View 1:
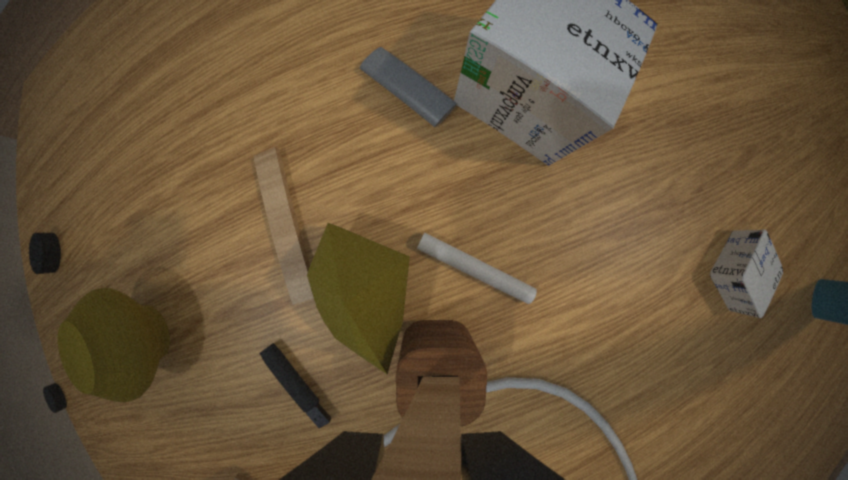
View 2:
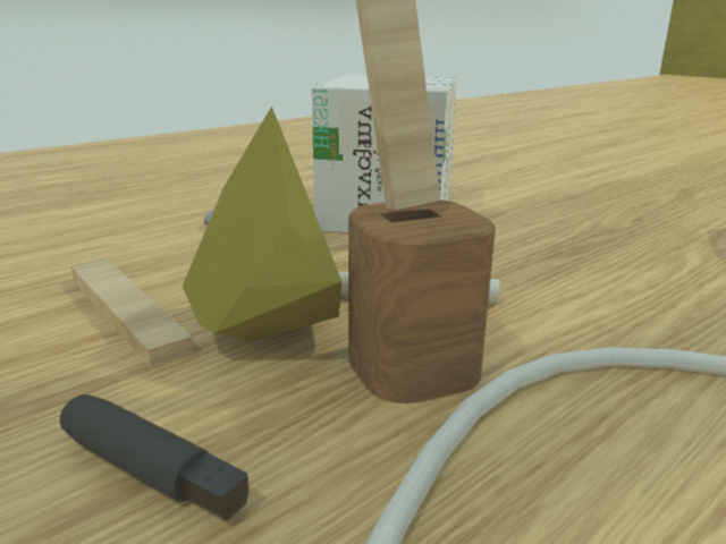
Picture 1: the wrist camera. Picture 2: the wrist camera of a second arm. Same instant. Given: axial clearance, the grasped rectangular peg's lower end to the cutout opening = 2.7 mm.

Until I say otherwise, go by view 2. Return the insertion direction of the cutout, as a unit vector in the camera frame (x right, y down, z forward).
[-0.01, 0.92, 0.38]
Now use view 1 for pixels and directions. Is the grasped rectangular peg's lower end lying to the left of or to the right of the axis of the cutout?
right
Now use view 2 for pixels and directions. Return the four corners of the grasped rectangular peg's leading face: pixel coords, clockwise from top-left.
(386, 207), (429, 198), (440, 200), (395, 209)
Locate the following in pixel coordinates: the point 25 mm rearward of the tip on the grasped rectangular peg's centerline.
(400, 109)
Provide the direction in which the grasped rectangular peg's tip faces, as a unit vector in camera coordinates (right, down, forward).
[0.15, 0.96, 0.25]
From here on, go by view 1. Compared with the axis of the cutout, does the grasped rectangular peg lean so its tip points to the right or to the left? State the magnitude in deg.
5 deg right
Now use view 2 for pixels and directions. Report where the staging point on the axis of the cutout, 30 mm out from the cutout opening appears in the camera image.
(415, 101)
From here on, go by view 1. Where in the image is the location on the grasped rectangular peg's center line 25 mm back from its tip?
(437, 404)
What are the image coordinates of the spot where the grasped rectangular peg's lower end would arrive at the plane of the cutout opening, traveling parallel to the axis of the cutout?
(440, 382)
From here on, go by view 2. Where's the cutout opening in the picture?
(411, 215)
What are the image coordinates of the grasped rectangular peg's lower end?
(413, 203)
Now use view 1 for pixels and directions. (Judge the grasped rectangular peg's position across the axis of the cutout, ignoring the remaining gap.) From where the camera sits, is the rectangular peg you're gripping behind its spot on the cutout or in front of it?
In front
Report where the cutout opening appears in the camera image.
(437, 385)
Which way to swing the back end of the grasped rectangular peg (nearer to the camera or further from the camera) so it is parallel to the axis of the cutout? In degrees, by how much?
12 deg further
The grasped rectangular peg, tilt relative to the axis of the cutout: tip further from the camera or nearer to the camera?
further
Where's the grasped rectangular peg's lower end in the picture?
(441, 385)
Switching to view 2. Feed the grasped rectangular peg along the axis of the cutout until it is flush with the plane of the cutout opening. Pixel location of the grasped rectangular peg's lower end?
(412, 213)
